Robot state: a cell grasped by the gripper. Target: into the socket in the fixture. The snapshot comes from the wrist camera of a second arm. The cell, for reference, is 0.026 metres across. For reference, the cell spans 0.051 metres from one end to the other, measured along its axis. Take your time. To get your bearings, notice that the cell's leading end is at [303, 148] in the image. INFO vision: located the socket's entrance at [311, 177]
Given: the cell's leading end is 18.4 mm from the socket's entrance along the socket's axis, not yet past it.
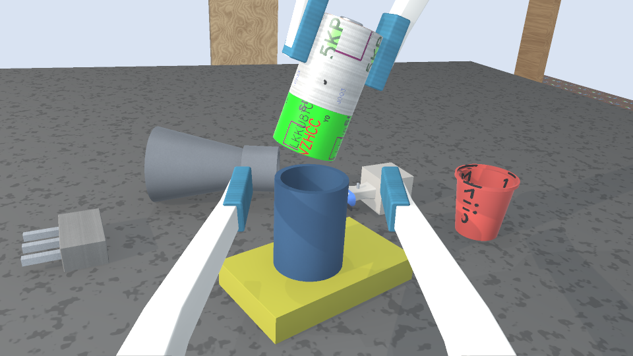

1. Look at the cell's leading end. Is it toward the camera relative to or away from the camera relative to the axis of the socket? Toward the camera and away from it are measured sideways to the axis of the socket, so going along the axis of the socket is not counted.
Toward

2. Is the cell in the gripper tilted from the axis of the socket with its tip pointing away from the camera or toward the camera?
Toward

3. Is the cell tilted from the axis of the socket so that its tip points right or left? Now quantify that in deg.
Left, 18°

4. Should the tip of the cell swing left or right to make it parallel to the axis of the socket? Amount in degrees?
Right, 18°
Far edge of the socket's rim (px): [312, 166]
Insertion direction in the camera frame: [-0.05, 0.92, 0.40]
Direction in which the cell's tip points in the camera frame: [-0.35, 0.90, 0.24]
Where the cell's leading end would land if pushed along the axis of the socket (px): [302, 190]
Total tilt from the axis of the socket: 20°
